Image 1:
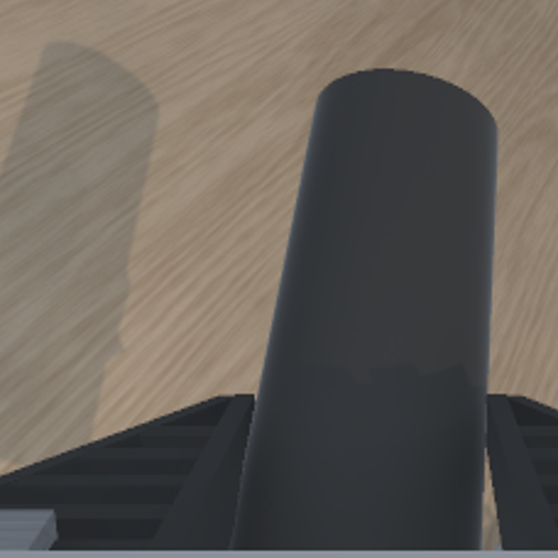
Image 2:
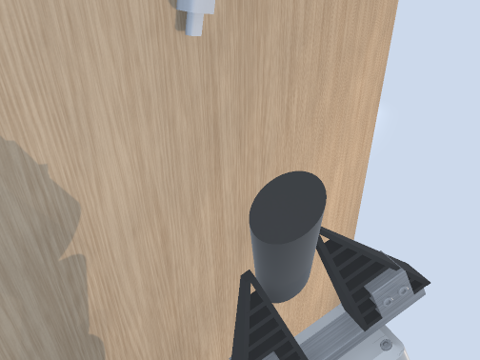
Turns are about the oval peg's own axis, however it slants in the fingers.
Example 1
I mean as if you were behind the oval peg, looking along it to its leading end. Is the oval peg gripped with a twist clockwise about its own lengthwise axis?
Yes
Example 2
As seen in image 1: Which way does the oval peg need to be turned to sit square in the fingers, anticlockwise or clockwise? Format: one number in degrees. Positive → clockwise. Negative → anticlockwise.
-13
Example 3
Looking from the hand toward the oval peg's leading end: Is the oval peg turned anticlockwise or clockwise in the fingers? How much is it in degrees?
Clockwise, 13 degrees
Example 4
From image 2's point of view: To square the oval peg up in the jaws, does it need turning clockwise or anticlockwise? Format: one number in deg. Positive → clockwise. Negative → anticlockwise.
+13
